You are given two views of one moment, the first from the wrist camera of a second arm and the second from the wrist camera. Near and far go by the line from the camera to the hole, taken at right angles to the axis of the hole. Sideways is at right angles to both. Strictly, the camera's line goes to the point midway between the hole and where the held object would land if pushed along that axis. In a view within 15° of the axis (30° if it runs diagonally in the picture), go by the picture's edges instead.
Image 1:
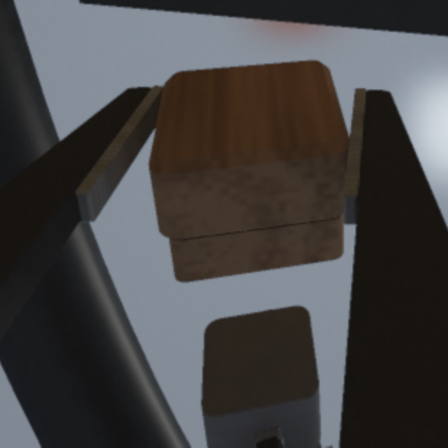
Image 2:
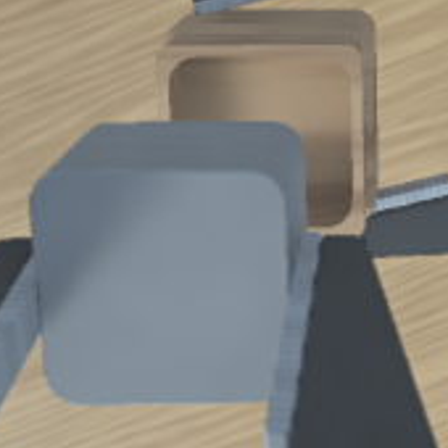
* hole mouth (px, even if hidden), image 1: (258, 213)
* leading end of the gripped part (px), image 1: (259, 355)
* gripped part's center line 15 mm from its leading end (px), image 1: (263, 395)
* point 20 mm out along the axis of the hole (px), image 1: (264, 280)
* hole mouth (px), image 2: (262, 144)
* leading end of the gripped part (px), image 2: (197, 226)
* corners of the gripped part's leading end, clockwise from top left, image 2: (77, 121), (304, 120), (310, 327), (94, 329)
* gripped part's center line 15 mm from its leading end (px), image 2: (173, 272)
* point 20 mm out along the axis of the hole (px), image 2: (245, 180)
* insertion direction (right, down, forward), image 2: [-0.03, -0.24, 0.97]
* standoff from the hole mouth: 47.3 mm
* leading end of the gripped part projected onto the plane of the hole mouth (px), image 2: (248, 129)
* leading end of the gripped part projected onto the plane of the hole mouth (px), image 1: (246, 209)
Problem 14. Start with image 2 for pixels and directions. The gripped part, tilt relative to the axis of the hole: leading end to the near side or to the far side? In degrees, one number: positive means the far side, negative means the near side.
0
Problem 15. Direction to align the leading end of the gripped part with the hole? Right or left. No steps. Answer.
right
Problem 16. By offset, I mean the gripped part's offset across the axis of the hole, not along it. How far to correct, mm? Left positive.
-3.1 mm
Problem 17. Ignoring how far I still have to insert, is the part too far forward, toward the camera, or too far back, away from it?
It's too far forward.
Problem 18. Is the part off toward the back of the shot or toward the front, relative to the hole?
Toward the front
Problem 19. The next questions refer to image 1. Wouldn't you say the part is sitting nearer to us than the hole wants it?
No
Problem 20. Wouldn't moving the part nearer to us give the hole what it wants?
Yes
